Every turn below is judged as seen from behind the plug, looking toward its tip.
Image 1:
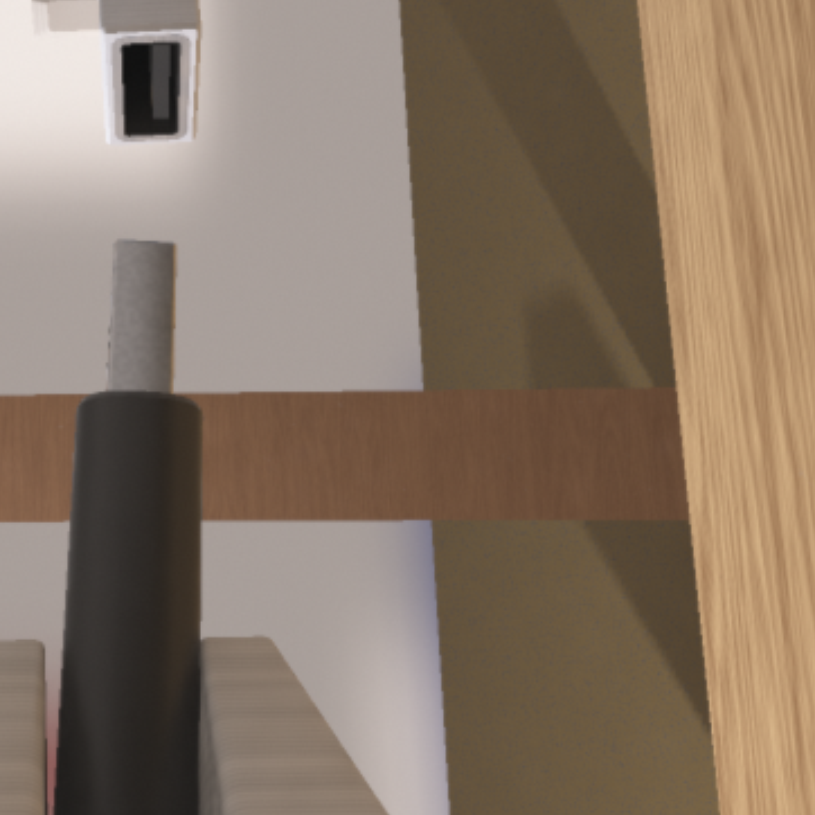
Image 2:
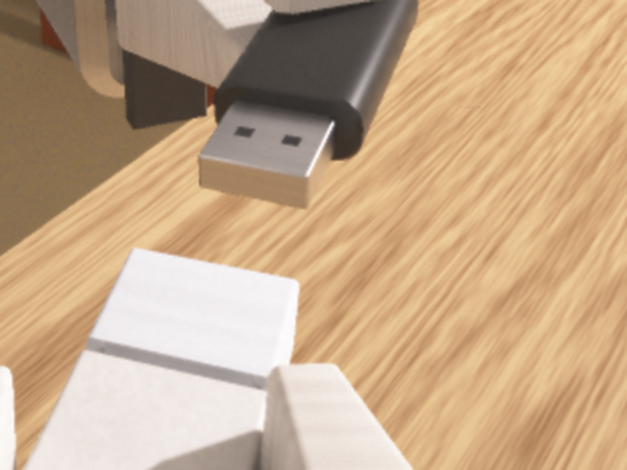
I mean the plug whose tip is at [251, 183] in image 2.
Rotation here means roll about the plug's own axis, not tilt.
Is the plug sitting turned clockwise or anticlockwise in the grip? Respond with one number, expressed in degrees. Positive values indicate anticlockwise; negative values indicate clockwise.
1
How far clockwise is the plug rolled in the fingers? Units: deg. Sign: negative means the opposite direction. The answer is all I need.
-1
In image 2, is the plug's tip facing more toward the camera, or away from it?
toward
